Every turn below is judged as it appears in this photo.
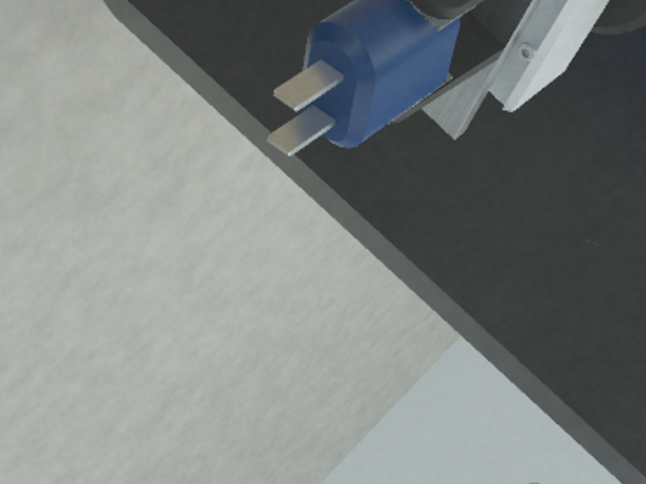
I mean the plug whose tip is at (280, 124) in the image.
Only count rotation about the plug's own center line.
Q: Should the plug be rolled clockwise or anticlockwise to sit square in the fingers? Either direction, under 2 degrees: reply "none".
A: clockwise
